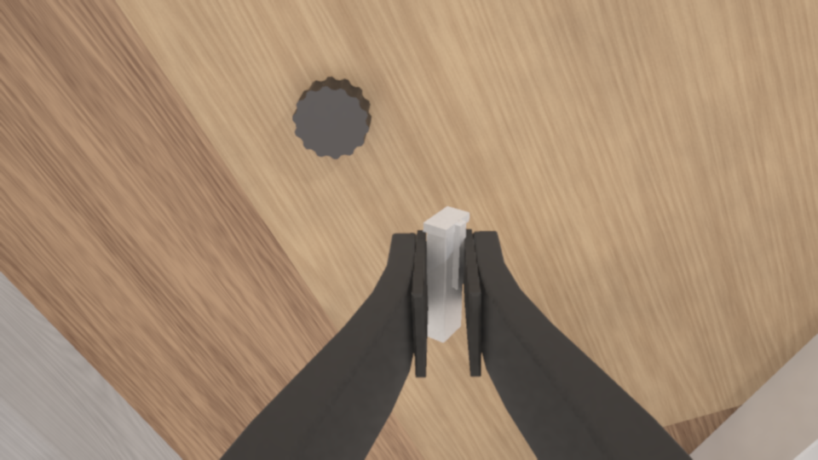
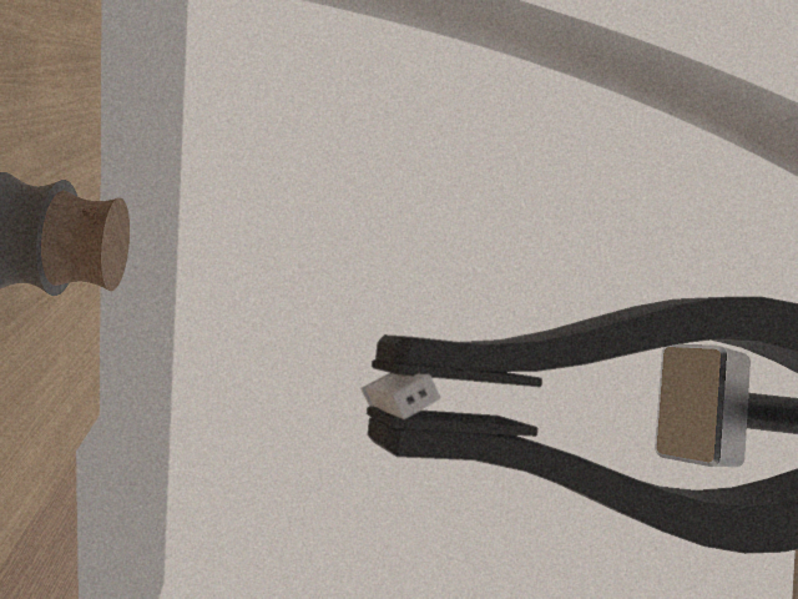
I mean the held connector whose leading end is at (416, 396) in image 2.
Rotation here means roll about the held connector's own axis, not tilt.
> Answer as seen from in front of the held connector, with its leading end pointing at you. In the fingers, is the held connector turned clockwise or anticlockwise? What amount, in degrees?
anticlockwise, 32.0 degrees
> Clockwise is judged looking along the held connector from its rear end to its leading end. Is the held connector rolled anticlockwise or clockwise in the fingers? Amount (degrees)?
clockwise, 32.0 degrees
